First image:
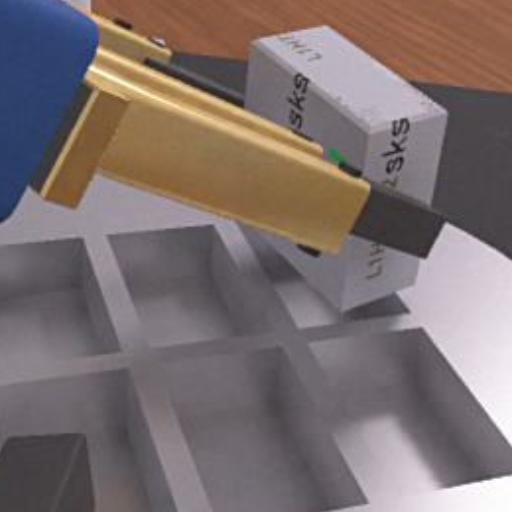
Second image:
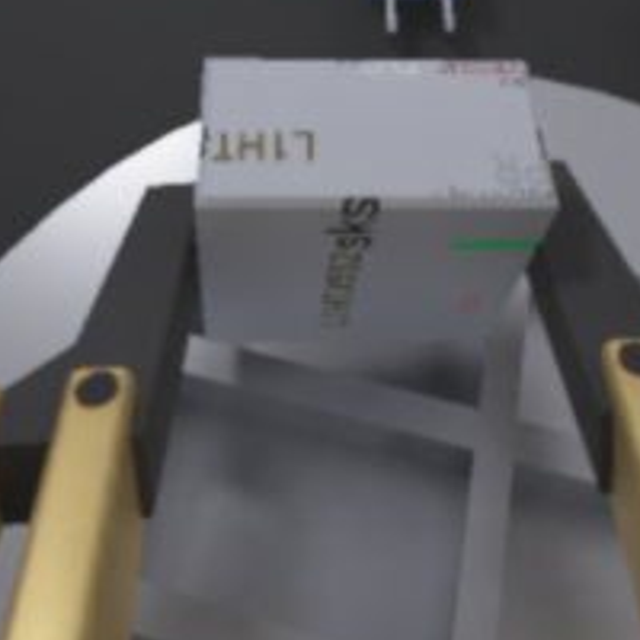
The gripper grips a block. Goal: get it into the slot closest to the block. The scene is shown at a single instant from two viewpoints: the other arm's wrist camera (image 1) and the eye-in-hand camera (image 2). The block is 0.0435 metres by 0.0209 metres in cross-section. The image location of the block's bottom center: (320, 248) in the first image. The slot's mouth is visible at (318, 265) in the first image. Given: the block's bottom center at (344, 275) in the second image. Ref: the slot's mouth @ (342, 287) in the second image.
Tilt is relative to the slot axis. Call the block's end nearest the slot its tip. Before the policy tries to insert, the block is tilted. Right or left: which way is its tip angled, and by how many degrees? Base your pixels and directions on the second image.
Left, 7 degrees
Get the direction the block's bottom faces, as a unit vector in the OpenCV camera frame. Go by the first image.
[-0.13, 0.89, 0.44]
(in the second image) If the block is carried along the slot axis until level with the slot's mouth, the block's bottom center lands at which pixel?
(345, 287)
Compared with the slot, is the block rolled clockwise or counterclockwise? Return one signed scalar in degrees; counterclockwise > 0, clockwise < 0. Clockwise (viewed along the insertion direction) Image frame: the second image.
17
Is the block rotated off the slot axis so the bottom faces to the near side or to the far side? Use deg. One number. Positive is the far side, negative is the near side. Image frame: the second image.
2
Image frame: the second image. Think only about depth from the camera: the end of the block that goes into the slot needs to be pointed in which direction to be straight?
Toward the camera
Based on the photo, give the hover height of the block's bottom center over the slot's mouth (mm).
4.6
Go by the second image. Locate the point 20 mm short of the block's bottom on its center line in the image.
(354, 220)
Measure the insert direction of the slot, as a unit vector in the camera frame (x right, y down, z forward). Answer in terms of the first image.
[-0.08, 0.94, 0.33]
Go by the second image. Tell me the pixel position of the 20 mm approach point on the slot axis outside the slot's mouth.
(336, 230)
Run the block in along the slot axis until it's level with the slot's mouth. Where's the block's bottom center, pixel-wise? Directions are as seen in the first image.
(319, 266)
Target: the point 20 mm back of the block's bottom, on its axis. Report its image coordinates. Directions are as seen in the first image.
(331, 175)
